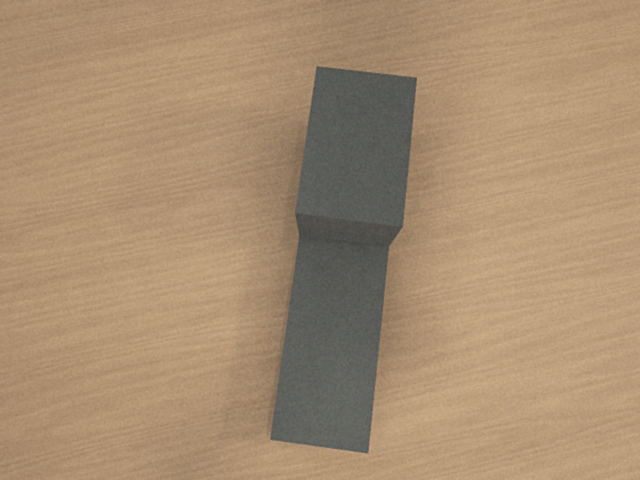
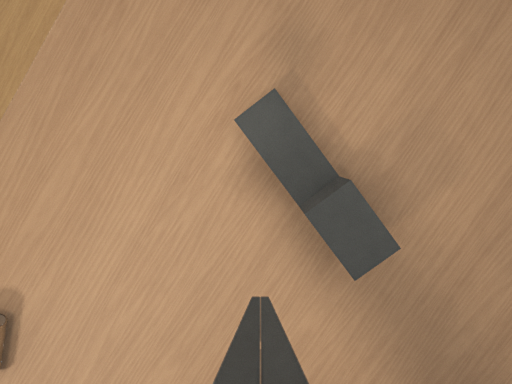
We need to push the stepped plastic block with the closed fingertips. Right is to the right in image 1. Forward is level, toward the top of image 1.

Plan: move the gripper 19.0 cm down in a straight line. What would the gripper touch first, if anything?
Nothing
